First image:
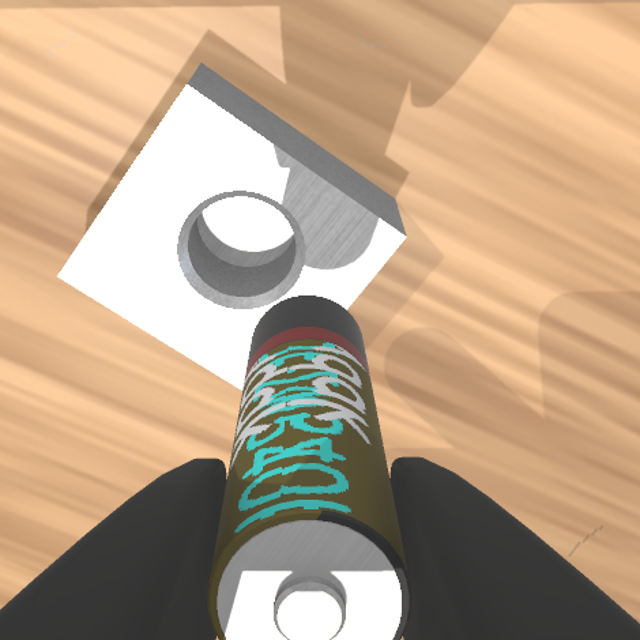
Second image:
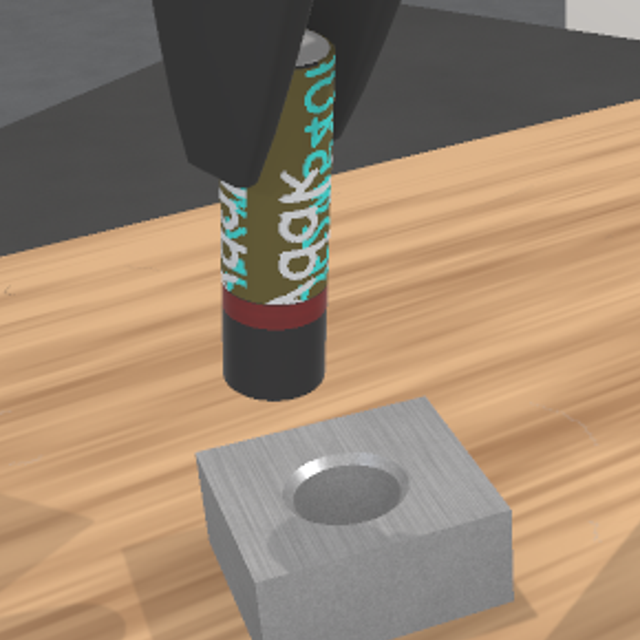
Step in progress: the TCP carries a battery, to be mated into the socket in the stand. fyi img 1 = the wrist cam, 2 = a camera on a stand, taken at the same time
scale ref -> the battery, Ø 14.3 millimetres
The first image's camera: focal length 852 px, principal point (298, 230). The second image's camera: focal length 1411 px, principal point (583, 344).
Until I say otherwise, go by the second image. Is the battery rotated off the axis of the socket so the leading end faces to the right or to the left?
Left

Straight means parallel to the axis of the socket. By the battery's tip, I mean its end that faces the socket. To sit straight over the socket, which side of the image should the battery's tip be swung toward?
Right

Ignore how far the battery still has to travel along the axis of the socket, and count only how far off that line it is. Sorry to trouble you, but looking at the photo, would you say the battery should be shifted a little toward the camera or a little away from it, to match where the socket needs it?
away

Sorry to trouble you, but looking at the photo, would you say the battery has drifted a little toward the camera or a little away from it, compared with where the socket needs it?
toward

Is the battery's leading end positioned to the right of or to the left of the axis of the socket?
Left

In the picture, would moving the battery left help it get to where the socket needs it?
No

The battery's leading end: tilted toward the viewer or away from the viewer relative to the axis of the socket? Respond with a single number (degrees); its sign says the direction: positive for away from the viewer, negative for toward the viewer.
5

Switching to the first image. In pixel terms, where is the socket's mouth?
(241, 251)

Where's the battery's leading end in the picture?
(307, 348)

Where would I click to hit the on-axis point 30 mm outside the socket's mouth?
(223, 346)

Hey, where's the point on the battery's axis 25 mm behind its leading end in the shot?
(308, 439)

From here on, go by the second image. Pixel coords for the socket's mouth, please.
(346, 487)

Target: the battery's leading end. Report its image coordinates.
(274, 373)

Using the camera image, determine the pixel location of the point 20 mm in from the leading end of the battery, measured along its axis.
(275, 253)

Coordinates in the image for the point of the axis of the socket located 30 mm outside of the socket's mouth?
(330, 319)

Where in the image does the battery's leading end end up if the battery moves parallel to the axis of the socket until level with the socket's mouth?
(291, 516)

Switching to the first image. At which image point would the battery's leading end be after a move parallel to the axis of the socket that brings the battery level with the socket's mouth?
(307, 268)

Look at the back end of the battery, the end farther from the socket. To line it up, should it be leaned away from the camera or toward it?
Away
